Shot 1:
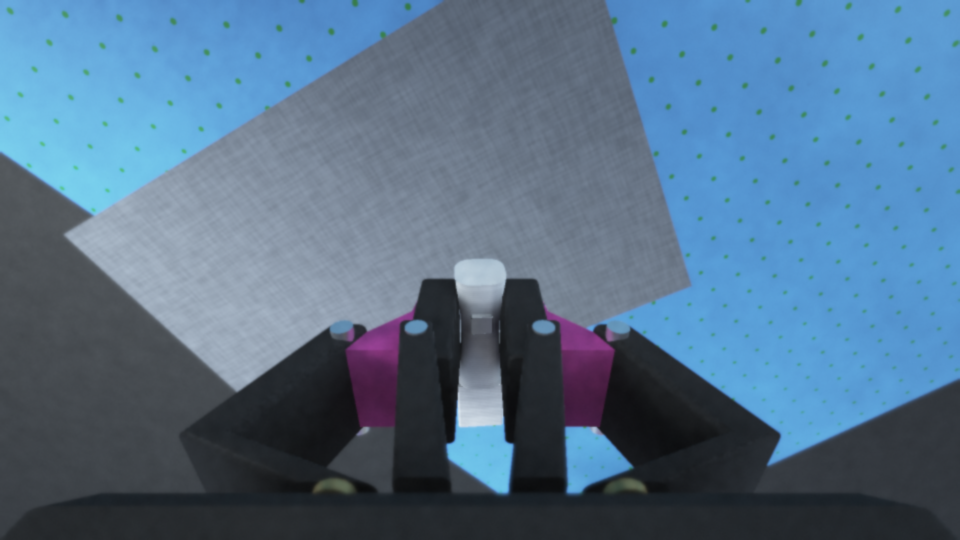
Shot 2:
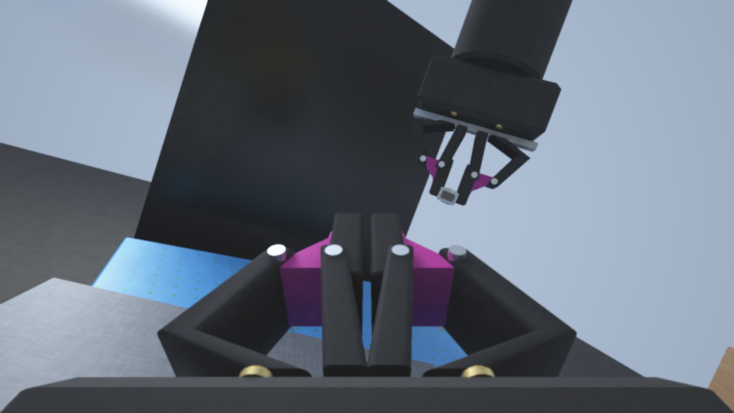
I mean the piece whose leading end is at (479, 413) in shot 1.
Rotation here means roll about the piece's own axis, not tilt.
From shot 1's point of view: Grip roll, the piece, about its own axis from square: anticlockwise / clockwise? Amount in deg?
anticlockwise, 4°
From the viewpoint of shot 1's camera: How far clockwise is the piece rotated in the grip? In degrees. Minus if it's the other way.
-4
